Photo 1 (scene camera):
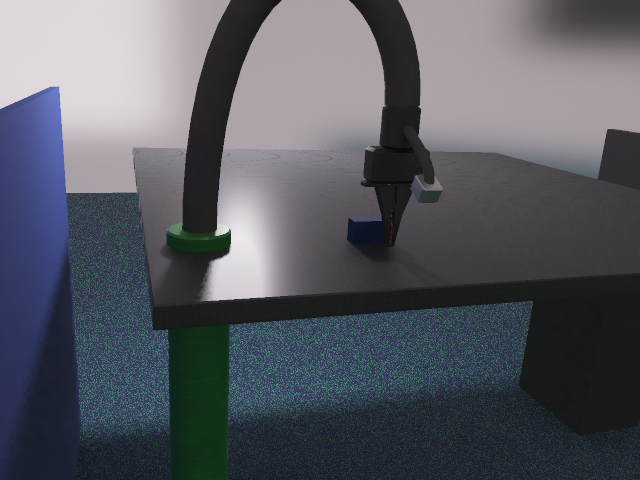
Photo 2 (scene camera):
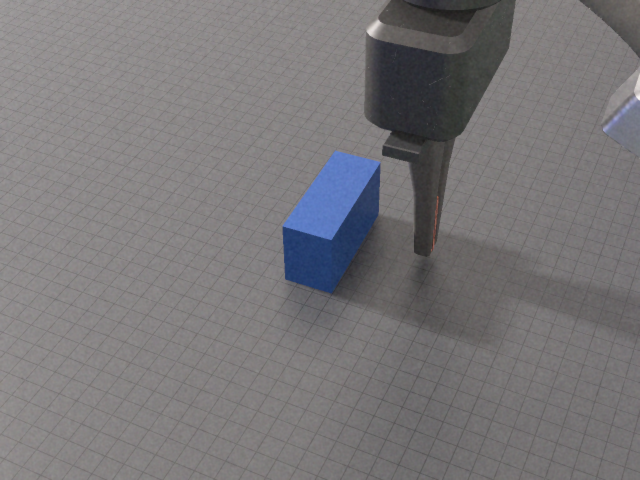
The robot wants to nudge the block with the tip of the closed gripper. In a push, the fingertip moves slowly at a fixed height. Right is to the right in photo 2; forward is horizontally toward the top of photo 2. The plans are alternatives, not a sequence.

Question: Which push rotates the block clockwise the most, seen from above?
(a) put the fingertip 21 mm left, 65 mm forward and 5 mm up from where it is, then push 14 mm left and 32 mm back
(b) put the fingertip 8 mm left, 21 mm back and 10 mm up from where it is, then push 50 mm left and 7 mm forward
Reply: (b)

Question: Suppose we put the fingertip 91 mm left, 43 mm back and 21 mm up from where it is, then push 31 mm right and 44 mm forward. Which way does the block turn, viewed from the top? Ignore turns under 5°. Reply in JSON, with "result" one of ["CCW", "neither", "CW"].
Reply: {"result": "CW"}

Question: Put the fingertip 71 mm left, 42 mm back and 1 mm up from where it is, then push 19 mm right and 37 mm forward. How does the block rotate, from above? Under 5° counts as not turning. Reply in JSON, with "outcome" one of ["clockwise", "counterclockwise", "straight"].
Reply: {"outcome": "straight"}

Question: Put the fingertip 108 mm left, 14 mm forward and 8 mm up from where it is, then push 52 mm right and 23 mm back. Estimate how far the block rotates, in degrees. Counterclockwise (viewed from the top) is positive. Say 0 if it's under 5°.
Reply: 21

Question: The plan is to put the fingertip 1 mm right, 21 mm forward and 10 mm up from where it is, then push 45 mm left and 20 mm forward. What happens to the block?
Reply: It slides, and turns counterclockwise by about 35° (seen from above).

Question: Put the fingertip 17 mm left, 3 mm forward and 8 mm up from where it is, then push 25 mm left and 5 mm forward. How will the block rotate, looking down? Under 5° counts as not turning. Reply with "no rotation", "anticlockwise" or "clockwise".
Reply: no rotation

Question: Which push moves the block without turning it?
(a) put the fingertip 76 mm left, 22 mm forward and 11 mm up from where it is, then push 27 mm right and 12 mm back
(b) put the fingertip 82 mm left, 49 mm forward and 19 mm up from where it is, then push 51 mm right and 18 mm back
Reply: (a)

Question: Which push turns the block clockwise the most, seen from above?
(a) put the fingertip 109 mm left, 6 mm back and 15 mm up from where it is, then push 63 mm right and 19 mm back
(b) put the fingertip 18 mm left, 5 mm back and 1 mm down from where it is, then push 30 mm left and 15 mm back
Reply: (b)

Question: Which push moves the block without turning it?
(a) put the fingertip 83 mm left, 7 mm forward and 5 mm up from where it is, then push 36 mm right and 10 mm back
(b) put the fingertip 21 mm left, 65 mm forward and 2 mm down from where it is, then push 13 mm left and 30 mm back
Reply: (b)
